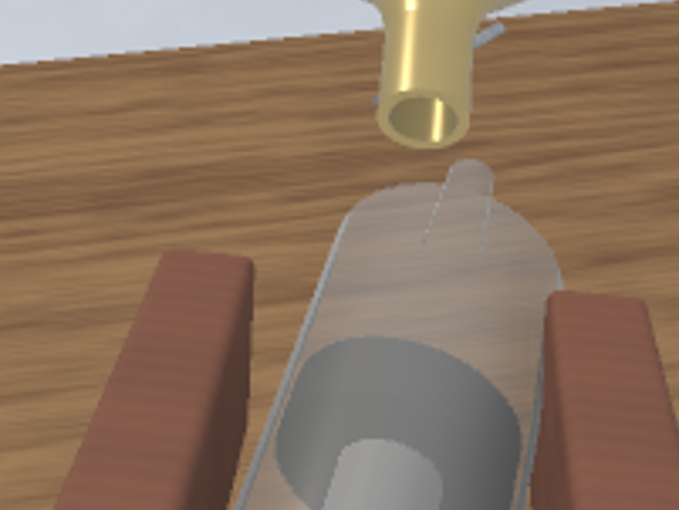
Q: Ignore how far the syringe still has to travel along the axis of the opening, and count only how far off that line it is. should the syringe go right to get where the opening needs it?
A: no

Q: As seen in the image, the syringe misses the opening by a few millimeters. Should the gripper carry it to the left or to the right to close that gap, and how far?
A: To the left, 5.6 mm

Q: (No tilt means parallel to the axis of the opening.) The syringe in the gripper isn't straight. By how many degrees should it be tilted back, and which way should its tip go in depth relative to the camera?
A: 11°, tip toward the camera

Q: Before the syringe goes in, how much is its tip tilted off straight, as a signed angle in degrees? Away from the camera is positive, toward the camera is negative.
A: +11°

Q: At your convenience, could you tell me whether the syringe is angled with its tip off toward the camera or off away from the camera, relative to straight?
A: Away

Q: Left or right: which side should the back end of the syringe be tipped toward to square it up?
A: Right
